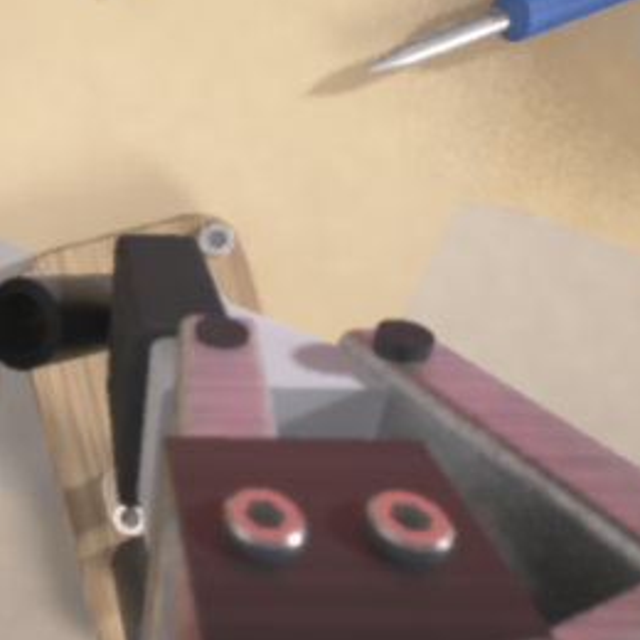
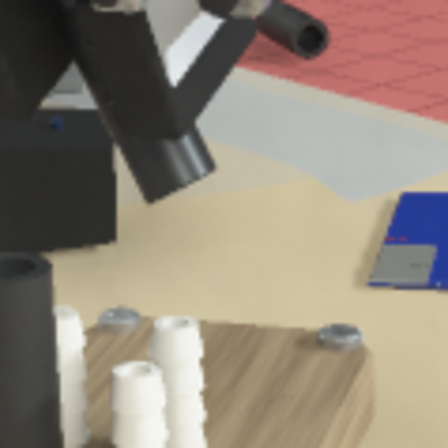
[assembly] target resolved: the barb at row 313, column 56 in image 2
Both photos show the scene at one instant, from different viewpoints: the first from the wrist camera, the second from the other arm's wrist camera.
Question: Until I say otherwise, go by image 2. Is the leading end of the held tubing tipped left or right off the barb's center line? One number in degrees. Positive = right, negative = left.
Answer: 25
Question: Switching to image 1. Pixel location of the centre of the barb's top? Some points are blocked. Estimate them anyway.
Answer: (130, 518)
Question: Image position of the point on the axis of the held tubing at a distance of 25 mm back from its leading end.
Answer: (28, 322)
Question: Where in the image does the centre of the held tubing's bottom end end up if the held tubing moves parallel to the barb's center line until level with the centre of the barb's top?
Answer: (119, 306)
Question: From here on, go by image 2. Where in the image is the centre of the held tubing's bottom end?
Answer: (182, 188)
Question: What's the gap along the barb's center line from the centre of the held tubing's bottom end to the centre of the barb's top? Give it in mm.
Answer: 6 mm
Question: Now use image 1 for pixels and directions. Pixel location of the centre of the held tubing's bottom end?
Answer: (123, 309)
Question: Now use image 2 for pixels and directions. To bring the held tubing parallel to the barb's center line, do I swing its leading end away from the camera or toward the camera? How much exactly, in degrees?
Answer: Away, 18°
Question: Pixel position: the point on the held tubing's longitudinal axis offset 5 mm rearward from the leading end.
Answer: (165, 153)
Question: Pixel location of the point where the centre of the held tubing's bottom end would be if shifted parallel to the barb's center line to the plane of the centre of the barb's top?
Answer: (184, 234)
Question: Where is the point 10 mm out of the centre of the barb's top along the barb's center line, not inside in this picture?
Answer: (51, 232)
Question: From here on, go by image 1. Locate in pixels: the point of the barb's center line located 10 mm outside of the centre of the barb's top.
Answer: (138, 545)
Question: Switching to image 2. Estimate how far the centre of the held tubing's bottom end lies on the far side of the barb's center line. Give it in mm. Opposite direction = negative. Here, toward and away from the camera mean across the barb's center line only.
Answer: 28
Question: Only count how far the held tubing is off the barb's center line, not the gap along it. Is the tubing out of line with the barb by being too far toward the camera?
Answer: No
